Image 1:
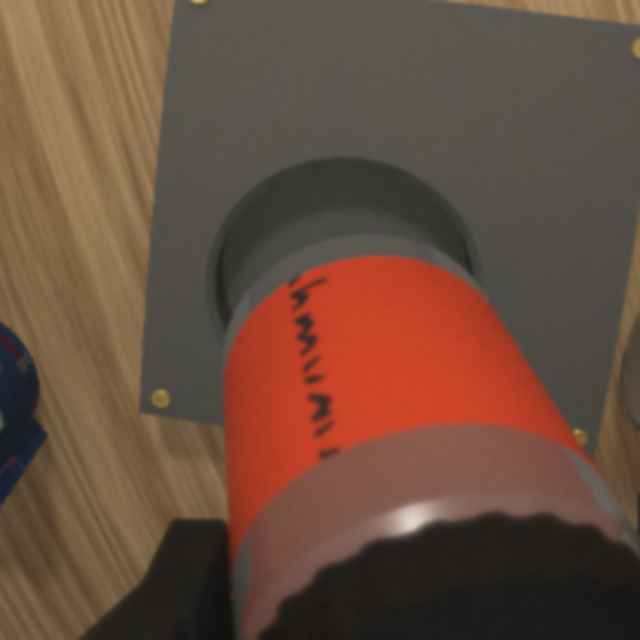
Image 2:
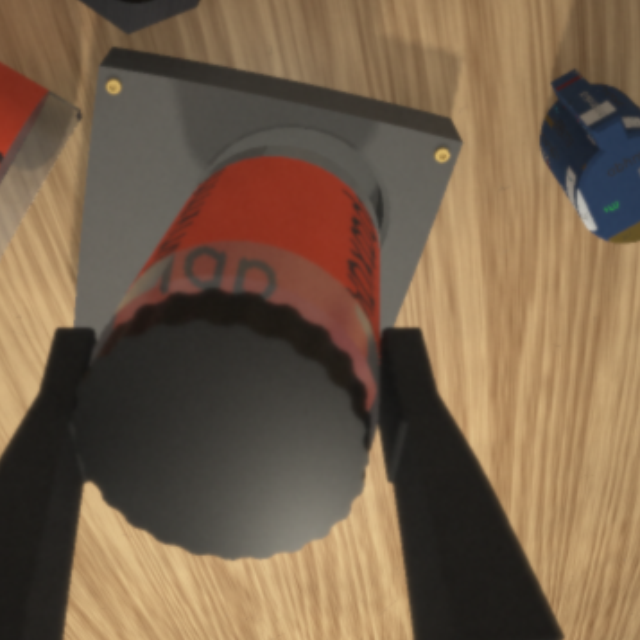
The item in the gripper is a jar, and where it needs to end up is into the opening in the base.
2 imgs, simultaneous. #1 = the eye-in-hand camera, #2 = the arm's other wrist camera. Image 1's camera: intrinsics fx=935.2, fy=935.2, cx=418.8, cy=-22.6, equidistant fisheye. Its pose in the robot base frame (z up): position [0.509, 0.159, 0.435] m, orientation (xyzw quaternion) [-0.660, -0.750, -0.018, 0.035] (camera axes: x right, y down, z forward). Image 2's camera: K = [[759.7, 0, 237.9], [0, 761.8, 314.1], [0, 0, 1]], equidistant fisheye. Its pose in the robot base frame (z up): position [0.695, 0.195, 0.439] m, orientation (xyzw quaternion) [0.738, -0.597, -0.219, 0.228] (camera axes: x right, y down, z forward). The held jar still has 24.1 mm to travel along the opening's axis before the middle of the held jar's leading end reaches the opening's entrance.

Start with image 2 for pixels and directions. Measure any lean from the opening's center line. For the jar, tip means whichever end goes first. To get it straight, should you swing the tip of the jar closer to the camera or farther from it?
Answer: closer

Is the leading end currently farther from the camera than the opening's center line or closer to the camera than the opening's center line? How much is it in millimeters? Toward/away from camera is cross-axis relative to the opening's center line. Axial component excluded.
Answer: 6.5 mm closer

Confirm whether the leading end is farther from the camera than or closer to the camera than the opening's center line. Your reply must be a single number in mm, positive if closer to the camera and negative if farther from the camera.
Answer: 6.5

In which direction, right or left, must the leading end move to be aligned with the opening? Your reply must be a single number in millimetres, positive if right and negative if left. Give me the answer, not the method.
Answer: 2.8

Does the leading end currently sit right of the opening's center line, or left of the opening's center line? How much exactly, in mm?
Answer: 2.8 mm left

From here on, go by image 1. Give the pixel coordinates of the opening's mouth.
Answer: [344, 293]

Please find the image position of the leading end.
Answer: [361, 355]

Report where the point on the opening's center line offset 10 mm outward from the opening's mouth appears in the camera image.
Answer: [344, 306]

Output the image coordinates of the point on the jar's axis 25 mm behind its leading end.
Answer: [380, 418]

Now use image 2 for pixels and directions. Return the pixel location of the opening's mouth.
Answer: [290, 217]

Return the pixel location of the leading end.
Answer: [281, 238]

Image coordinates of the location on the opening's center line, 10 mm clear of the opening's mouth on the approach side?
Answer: [290, 233]

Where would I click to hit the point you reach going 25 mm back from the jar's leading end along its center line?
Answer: [270, 274]

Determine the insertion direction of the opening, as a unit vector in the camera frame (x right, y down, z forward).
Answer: [0.05, -0.60, 0.80]

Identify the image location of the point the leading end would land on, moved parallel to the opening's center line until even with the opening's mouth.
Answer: [281, 199]

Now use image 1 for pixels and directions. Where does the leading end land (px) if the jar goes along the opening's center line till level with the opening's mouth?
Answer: [359, 317]

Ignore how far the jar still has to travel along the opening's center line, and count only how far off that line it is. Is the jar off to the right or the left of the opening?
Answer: It's off to the right.

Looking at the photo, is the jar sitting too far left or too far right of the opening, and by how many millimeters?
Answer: Too far right, 3.4 mm
